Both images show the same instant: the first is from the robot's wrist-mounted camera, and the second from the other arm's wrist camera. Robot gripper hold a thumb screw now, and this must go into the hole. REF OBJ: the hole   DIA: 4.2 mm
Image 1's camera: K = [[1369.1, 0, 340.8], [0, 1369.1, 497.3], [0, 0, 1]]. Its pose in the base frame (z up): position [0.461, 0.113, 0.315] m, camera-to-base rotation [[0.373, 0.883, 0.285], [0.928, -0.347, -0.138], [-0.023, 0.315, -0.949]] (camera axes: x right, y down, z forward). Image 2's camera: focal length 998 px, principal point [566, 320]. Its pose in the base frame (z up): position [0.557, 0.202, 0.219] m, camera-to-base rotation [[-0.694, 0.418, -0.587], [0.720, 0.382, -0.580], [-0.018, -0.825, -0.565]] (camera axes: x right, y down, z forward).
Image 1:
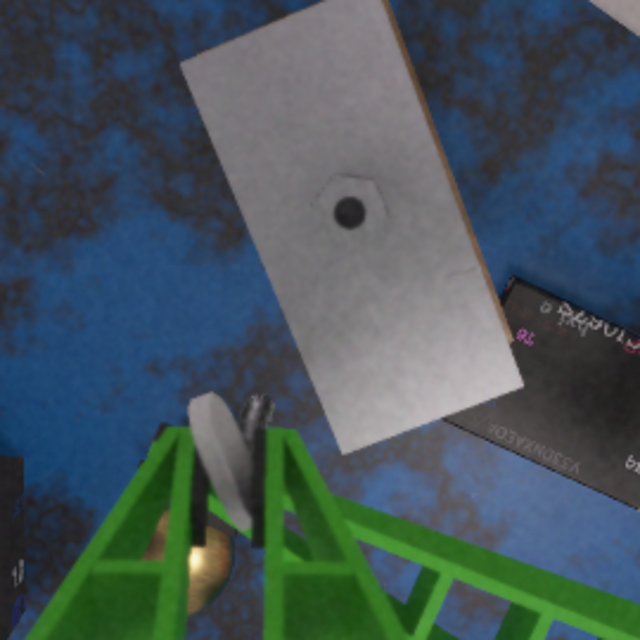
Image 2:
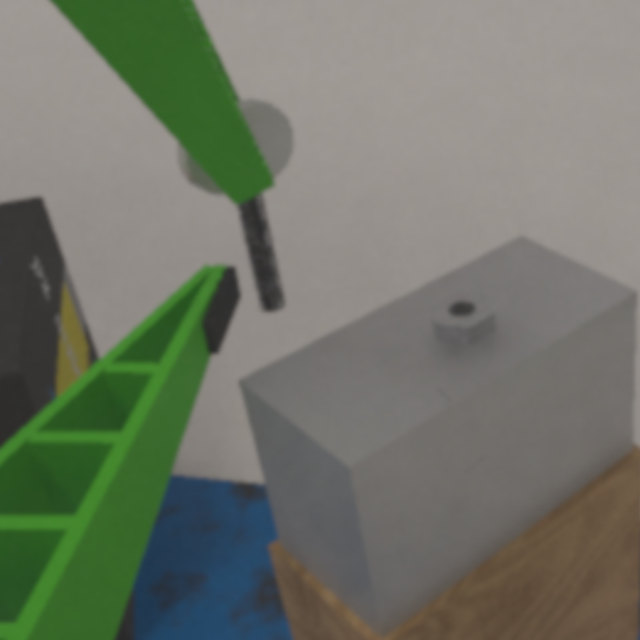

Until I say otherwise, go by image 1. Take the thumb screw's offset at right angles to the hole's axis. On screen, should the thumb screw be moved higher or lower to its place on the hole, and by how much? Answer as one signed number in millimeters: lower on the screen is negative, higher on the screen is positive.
+25.8 mm
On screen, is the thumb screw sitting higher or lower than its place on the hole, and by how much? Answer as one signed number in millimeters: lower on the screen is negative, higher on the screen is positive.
-25.8 mm
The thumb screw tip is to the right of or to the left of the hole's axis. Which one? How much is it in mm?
11.9 mm left
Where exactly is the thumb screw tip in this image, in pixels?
[260, 408]
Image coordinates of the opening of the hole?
[349, 213]
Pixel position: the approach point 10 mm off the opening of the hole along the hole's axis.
[348, 222]
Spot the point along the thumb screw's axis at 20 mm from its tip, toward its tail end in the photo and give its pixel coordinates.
[236, 448]
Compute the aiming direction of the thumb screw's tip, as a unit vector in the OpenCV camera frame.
[0.09, -0.31, 0.95]
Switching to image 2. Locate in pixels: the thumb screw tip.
[272, 306]
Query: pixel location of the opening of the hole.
[461, 309]
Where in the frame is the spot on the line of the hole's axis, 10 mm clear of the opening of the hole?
[456, 251]
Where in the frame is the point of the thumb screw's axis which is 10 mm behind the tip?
[259, 246]
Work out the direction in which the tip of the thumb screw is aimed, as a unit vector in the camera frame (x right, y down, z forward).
[0.04, 0.86, 0.51]
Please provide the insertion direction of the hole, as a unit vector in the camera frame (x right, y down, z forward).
[0.02, 0.82, 0.57]
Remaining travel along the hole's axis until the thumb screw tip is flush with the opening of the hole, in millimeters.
0.7 mm
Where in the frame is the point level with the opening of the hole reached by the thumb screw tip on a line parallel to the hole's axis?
[273, 310]
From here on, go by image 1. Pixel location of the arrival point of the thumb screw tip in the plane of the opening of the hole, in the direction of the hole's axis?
[261, 406]
